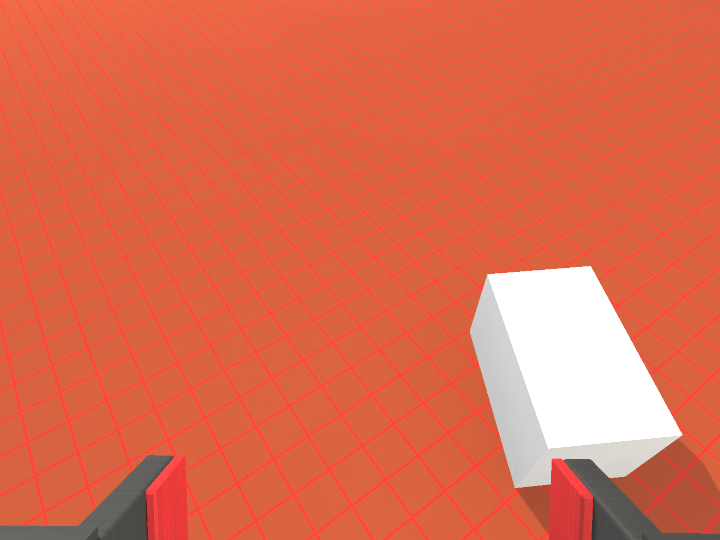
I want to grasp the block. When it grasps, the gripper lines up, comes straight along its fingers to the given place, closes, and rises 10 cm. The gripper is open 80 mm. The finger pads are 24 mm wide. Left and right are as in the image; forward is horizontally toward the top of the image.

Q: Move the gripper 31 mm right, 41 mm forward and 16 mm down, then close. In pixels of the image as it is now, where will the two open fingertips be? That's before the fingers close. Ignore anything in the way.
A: (335, 373) and (599, 374)

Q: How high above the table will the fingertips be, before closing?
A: 14 mm

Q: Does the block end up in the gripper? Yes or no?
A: No
